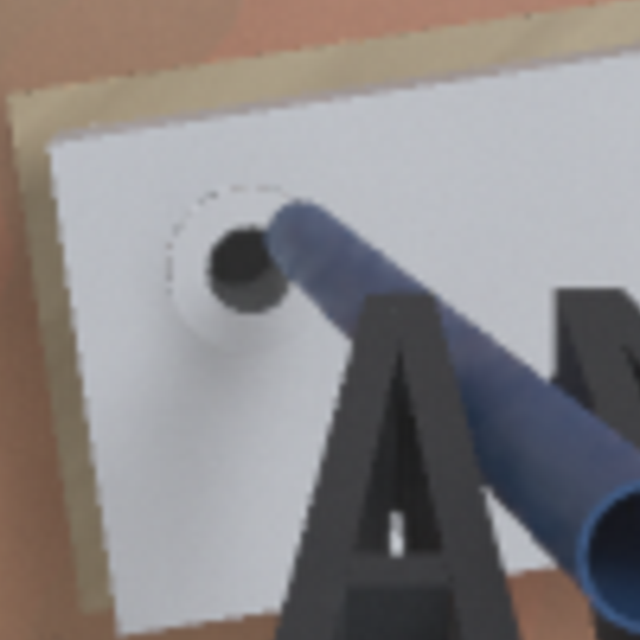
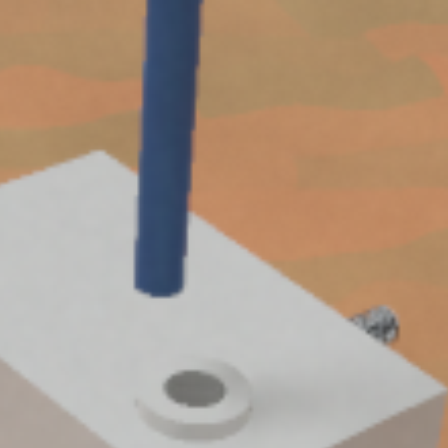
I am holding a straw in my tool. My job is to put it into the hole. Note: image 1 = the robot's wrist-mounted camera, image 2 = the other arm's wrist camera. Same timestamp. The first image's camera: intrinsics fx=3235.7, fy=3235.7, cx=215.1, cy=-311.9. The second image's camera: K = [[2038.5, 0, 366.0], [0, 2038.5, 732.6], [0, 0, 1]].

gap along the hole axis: 11.9 mm
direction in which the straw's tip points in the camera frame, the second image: [-0.12, 0.74, 0.66]
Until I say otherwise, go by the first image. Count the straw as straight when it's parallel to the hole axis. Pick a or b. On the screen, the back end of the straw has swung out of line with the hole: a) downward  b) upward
a
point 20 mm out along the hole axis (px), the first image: (261, 290)
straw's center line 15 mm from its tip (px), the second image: (166, 148)
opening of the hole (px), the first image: (250, 270)
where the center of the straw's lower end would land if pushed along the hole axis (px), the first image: (293, 227)
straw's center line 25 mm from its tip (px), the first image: (340, 272)
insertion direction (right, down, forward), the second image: [-0.12, 0.70, 0.70]
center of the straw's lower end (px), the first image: (301, 237)
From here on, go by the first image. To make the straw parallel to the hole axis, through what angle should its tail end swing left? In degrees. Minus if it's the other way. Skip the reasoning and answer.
3
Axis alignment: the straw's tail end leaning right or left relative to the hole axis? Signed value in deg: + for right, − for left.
3
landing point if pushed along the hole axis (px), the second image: (153, 380)
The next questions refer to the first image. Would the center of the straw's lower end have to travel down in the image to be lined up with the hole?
yes
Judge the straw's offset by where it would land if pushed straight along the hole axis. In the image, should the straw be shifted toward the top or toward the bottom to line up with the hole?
Toward the bottom
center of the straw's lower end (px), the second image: (158, 284)
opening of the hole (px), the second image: (194, 388)
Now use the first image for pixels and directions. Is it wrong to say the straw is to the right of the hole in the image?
No
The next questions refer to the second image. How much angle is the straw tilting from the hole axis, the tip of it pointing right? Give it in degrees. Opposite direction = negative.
0
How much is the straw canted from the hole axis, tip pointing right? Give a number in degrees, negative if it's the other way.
0
